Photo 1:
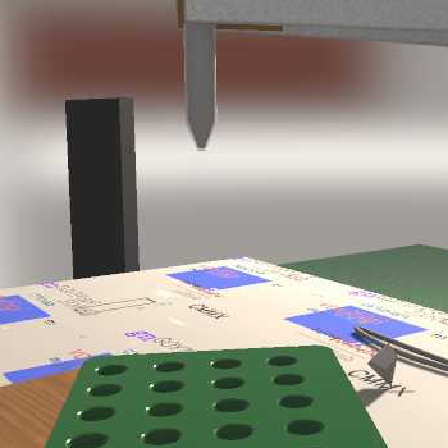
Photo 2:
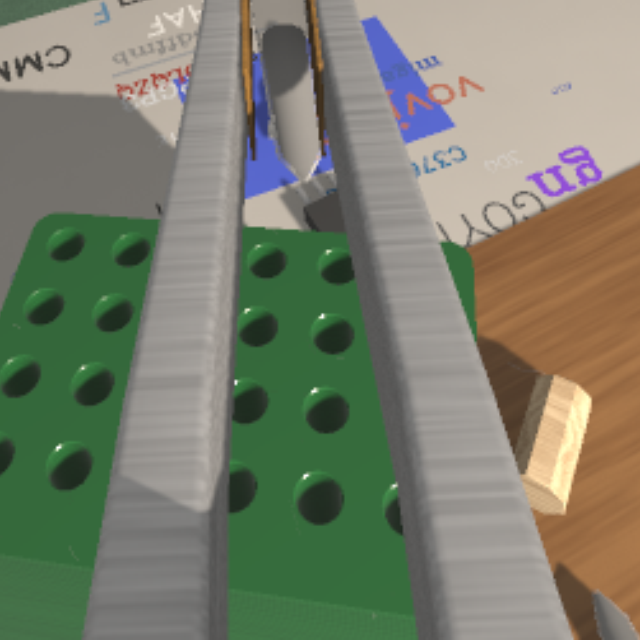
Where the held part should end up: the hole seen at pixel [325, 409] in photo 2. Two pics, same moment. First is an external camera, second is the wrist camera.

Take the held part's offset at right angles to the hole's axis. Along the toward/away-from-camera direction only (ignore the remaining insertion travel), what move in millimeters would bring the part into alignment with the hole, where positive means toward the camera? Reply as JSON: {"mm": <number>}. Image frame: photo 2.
{"mm": 7.4}
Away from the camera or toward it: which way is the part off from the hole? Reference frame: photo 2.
away
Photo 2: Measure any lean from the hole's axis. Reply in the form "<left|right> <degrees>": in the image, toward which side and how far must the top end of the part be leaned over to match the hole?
right 2.0
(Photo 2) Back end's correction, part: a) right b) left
a
